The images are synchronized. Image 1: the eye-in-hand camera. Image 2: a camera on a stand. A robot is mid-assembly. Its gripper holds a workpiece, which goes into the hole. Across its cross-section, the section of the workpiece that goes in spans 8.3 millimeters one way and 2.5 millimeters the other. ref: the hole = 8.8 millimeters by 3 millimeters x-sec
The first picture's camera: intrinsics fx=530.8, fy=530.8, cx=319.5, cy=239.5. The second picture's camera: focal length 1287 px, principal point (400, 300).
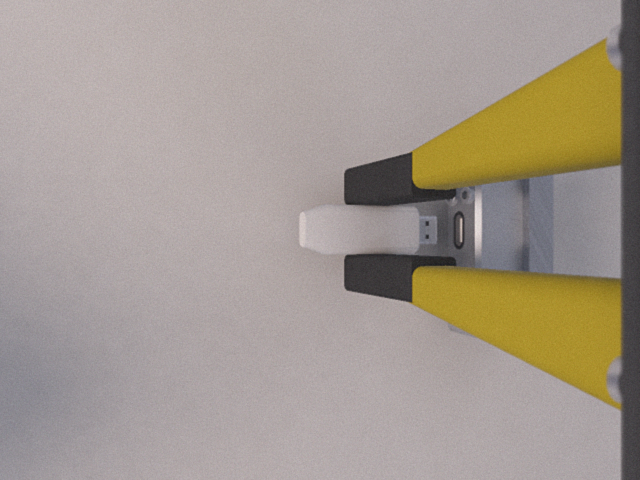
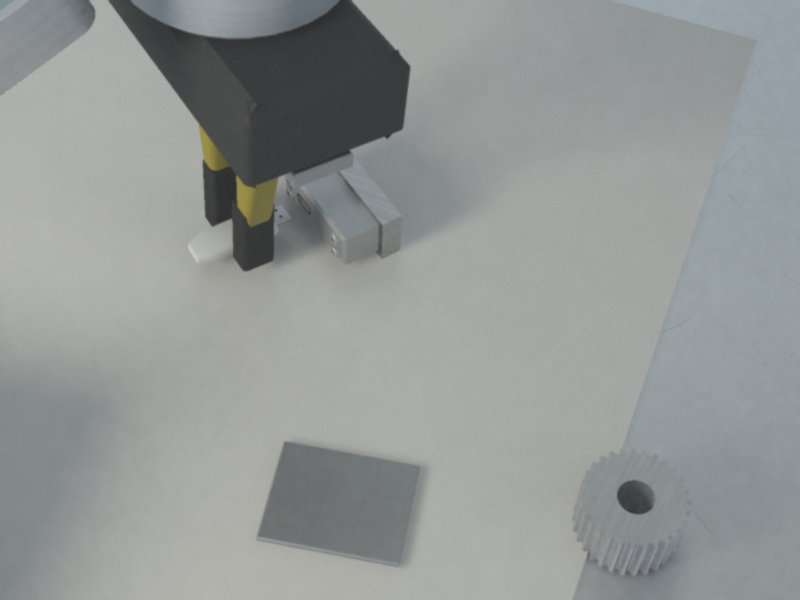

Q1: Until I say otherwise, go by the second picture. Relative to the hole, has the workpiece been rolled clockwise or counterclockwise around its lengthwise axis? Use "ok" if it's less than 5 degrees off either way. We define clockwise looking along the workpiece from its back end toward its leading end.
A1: ok

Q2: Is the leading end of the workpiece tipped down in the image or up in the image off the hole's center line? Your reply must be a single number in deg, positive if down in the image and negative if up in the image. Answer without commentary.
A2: 0

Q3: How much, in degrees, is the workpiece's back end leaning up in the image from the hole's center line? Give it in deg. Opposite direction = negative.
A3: 0

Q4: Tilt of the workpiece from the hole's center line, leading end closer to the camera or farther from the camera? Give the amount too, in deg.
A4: 0 degrees
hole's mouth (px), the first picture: (458, 230)
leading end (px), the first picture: (435, 230)
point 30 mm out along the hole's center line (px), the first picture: (364, 229)
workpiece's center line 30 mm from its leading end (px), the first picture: (336, 229)
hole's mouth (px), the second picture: (303, 203)
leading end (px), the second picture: (286, 212)
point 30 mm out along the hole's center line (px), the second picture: (234, 234)
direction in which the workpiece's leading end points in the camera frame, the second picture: [0.85, -0.41, 0.34]
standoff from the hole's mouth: 7.9 mm
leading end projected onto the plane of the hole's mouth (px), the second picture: (304, 204)
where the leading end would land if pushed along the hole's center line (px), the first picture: (458, 230)
